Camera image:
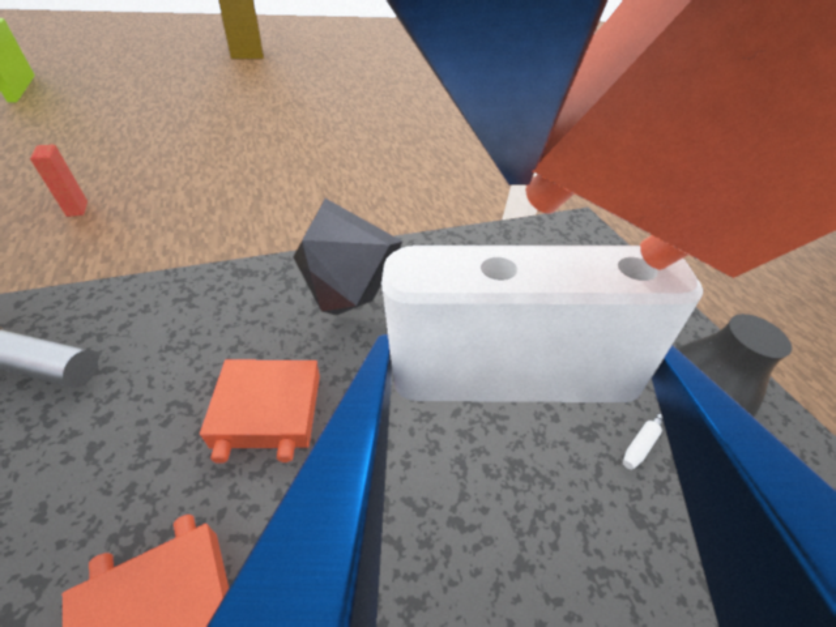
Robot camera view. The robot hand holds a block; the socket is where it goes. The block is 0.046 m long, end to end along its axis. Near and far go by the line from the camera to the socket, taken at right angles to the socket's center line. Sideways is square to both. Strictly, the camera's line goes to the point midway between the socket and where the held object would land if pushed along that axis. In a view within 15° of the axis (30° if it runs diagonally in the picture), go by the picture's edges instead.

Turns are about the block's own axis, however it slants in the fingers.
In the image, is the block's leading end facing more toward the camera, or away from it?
away
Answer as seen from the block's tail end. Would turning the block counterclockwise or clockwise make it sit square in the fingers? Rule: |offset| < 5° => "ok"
ok
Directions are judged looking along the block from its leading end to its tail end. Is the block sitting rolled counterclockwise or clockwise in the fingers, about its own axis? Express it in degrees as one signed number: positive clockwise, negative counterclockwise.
-4
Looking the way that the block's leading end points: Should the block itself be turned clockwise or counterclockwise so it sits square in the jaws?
counterclockwise
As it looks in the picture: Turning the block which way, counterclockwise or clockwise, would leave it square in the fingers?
counterclockwise
